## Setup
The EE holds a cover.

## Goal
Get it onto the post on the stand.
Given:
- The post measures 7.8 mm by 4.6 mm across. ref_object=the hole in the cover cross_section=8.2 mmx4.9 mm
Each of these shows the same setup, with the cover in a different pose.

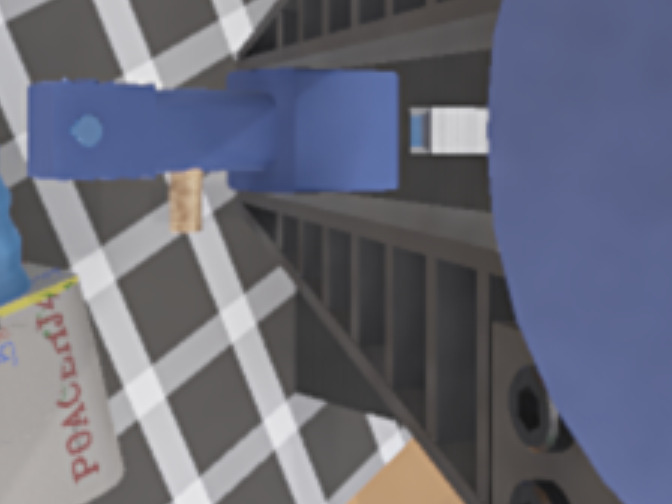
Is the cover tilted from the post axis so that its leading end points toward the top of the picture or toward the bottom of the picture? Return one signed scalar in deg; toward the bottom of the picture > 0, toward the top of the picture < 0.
0
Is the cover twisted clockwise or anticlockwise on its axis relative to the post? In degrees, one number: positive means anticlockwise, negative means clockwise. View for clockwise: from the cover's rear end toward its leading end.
0
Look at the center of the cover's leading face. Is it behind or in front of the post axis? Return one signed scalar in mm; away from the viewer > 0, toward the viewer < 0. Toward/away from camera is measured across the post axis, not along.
-0.1
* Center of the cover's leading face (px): [362, 130]
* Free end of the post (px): [416, 130]
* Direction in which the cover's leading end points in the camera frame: [0.83, 0.00, 0.55]

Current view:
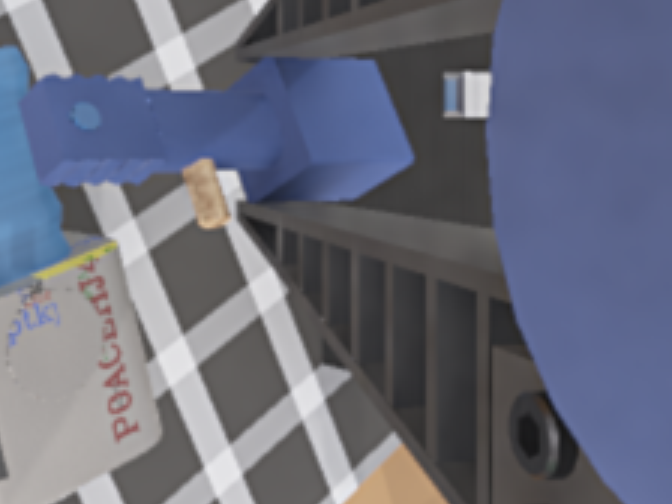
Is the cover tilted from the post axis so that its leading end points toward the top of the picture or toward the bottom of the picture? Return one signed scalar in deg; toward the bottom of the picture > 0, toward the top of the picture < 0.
0
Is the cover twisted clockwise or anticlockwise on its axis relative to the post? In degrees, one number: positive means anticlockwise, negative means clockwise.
+28
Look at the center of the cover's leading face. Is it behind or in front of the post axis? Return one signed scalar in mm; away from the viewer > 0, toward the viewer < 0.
+0.3
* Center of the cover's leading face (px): [362, 130]
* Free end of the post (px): [450, 95]
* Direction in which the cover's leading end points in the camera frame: [0.83, 0.00, 0.55]

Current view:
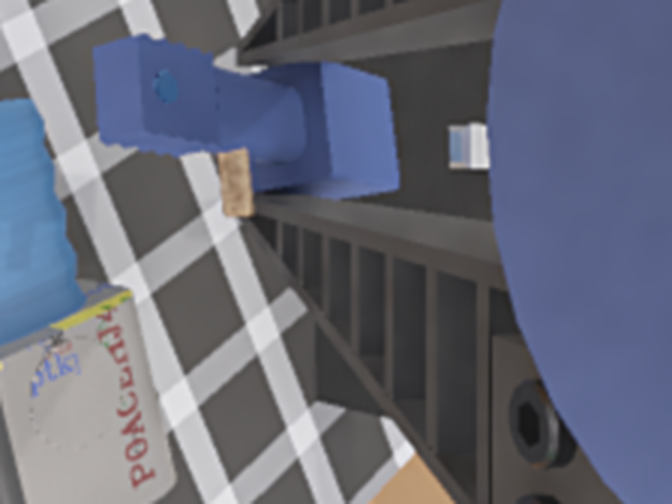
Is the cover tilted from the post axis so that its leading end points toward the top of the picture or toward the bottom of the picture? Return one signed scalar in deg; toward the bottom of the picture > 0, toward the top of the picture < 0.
+6
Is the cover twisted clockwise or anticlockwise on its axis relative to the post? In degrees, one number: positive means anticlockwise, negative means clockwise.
+10
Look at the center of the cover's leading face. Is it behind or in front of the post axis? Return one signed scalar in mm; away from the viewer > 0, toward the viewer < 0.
+1.5
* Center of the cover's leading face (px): [351, 141]
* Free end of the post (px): [455, 146]
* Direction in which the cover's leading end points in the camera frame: [0.65, 0.12, 0.75]

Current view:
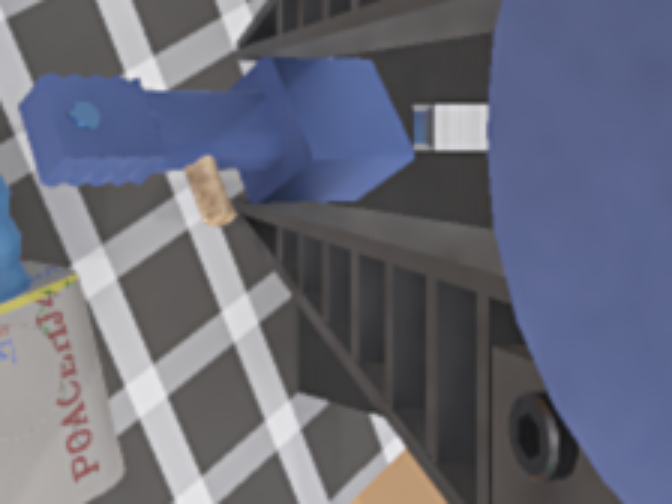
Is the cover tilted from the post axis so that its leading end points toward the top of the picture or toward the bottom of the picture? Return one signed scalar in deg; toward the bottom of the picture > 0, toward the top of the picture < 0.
0
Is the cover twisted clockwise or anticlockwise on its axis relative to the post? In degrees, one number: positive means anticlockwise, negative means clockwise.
+31
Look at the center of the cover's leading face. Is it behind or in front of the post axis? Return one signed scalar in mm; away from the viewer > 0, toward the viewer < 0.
+1.2
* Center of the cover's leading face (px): [362, 130]
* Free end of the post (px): [419, 127]
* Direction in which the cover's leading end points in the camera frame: [0.83, 0.00, 0.55]
